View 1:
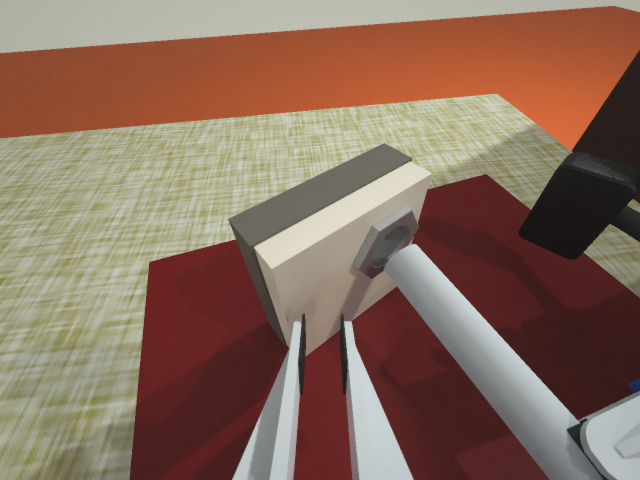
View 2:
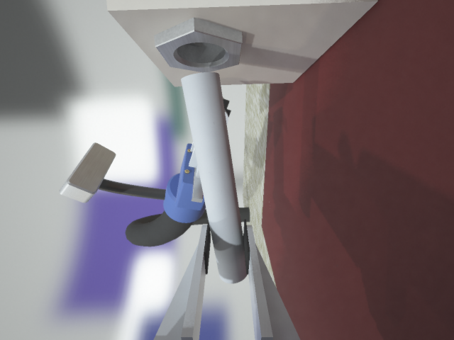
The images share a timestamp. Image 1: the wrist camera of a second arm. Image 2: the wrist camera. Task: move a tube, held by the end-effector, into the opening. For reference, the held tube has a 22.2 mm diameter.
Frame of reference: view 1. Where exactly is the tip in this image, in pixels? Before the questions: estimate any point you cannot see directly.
[400, 258]

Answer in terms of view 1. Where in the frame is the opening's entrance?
[390, 247]

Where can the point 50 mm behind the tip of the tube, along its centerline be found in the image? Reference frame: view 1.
[469, 338]

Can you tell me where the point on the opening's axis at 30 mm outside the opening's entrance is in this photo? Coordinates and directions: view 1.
[433, 281]

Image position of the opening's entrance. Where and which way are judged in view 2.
[201, 56]

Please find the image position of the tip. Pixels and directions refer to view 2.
[200, 77]

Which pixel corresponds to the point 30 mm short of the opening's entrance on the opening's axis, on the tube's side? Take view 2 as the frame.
[204, 112]

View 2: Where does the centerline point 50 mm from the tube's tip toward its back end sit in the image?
[214, 160]

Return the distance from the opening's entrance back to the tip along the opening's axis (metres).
0.0099 m

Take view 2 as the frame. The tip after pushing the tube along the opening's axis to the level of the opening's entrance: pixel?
[199, 59]

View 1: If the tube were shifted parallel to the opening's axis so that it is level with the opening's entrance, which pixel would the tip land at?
[387, 247]

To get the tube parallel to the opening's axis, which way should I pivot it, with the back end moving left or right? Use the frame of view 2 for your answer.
Left

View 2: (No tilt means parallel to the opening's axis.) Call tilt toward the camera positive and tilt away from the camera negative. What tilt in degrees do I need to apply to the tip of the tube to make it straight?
-7°

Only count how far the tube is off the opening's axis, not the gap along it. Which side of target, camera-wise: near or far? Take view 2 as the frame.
Far.

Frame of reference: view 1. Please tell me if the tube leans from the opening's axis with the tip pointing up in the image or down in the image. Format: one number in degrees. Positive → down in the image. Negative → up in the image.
-10

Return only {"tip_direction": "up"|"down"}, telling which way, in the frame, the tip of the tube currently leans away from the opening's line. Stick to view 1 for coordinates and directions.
{"tip_direction": "up"}
